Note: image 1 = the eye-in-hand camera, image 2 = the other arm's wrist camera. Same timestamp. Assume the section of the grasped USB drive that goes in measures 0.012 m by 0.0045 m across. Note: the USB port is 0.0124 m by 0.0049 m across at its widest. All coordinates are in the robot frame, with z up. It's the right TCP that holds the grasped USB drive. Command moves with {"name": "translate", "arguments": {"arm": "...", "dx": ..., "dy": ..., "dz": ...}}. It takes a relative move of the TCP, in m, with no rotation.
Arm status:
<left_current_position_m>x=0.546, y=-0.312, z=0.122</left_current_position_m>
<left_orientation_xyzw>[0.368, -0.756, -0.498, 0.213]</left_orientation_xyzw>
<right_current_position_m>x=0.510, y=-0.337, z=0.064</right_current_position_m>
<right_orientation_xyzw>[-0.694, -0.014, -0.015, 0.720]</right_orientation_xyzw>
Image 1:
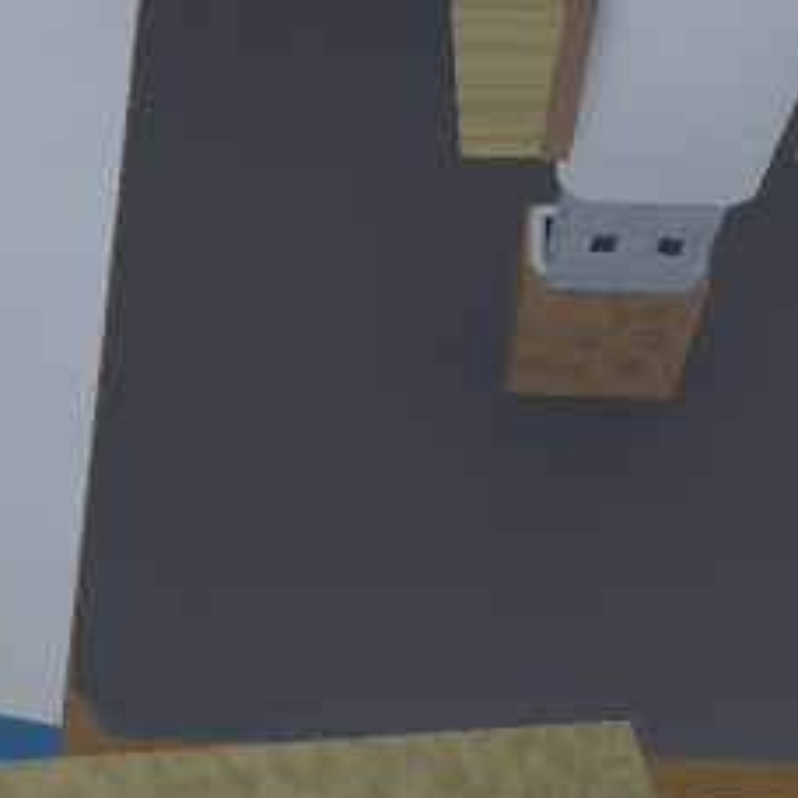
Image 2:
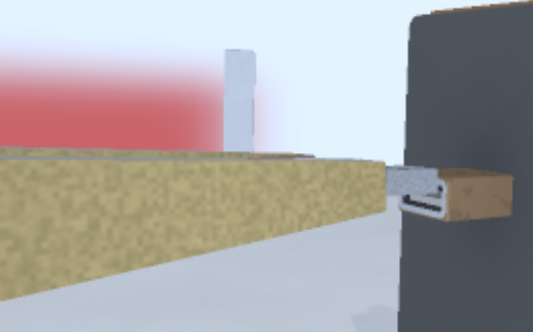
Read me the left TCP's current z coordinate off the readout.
0.122
